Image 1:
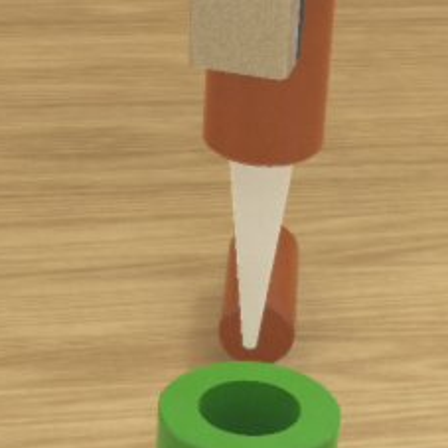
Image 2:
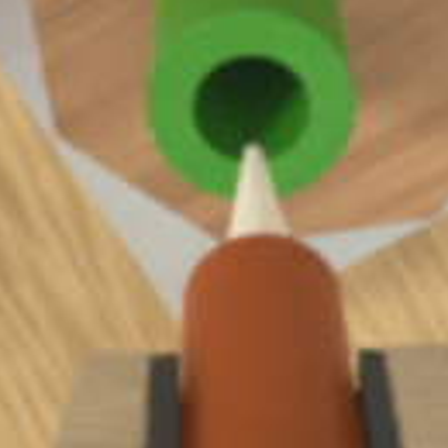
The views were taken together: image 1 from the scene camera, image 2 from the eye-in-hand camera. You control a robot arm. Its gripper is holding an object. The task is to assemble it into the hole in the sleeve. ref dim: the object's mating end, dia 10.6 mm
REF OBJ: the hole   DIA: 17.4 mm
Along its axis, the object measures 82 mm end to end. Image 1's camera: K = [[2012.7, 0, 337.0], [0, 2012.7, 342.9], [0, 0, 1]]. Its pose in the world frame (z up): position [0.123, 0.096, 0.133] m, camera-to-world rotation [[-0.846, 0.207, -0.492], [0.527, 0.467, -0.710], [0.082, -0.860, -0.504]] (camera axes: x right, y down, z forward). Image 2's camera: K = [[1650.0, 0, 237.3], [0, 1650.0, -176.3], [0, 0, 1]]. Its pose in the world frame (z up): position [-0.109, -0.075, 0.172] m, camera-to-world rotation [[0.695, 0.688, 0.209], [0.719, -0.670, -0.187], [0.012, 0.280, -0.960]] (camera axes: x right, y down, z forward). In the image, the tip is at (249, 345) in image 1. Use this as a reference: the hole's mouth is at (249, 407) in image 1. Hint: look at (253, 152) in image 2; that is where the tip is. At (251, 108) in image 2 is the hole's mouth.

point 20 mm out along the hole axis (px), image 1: (257, 303)
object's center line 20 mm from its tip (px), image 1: (256, 237)
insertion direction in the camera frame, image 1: [-0.08, 0.86, 0.50]
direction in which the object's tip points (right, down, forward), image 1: [-0.08, 0.86, 0.51]
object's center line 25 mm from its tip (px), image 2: (259, 247)
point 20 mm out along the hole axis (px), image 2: (254, 175)
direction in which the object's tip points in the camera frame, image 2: [-0.02, -0.28, 0.96]
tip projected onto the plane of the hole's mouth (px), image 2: (251, 113)
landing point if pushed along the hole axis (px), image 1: (245, 406)
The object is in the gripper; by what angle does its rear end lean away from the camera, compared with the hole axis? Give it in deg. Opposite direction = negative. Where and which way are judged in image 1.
0
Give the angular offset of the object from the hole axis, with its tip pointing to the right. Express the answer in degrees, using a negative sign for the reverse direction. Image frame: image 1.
0
